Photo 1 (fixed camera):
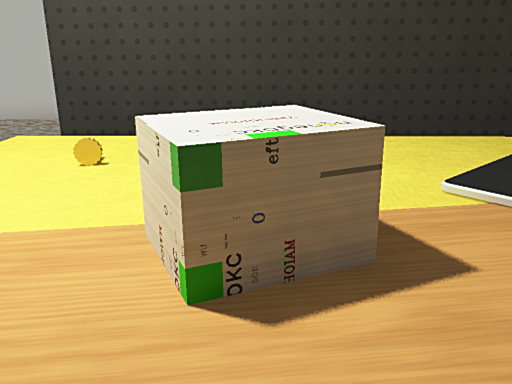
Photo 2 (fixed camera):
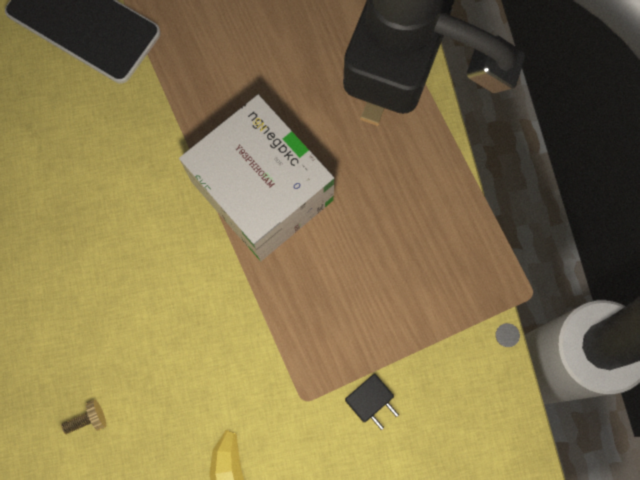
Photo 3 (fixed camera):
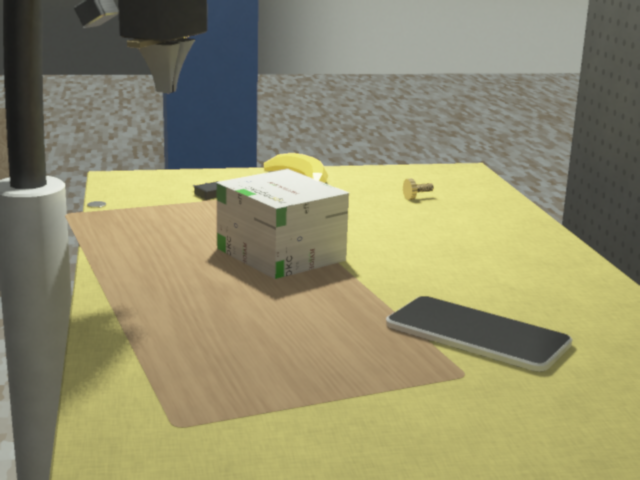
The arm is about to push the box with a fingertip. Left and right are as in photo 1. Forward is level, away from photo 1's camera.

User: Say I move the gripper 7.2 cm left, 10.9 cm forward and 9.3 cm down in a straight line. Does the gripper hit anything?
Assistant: No.
